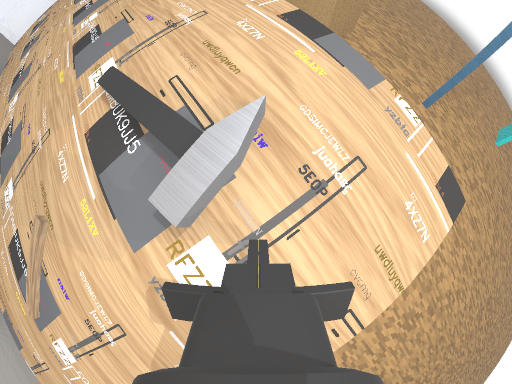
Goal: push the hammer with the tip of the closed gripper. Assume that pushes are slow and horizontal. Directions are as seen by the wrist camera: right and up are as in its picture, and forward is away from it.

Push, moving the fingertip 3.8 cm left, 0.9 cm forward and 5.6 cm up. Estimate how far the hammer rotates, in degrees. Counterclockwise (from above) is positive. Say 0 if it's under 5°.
0

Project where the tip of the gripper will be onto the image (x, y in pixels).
(205, 167)

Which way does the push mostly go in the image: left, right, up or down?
up

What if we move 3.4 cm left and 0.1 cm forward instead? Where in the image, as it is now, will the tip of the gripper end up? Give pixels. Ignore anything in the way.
(209, 245)
